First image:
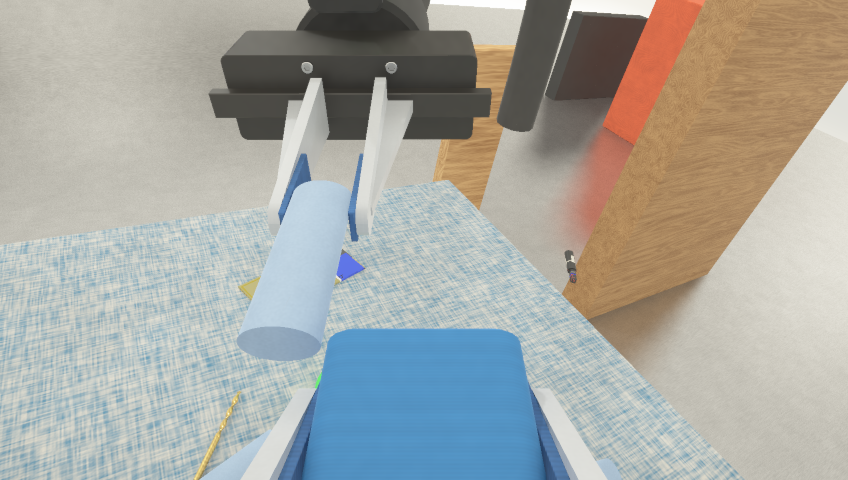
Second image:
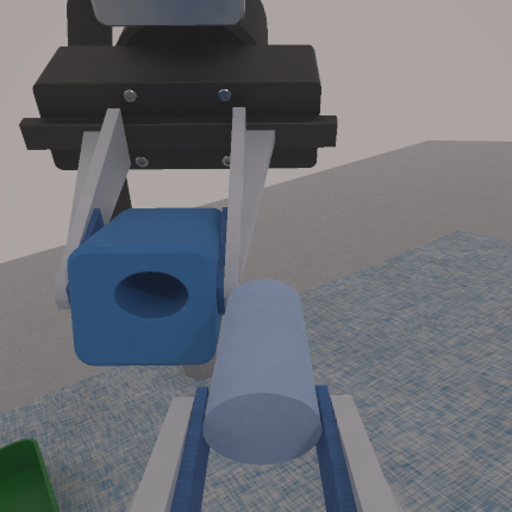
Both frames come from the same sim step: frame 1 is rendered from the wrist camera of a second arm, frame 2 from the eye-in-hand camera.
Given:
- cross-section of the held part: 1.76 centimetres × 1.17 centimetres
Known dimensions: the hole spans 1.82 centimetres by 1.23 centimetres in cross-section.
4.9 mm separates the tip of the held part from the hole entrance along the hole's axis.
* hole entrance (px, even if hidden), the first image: (411,363)
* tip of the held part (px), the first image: (278,344)
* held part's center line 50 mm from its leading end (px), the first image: (320,203)
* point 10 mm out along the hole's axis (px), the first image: (412,324)
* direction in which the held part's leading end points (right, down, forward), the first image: [-0.01, 0.65, -0.76]
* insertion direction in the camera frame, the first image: [0.00, 0.64, -0.76]
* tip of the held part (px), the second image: (264,302)
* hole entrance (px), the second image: (151,295)
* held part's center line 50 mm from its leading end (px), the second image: (262,416)
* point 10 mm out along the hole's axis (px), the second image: (142,310)
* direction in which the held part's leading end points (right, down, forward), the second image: [0.00, -0.22, 0.98]
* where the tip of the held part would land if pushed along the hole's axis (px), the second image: (264,295)
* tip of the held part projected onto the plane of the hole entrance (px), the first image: (272,364)

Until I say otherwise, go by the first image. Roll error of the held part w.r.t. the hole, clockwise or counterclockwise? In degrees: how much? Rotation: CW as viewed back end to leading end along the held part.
0°

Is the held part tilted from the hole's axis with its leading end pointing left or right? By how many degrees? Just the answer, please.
left, 1°

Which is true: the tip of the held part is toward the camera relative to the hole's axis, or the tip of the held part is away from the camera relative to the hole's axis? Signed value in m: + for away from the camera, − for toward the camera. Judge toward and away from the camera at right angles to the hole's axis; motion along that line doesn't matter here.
0.0058

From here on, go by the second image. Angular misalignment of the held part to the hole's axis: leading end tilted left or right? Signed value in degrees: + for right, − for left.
1
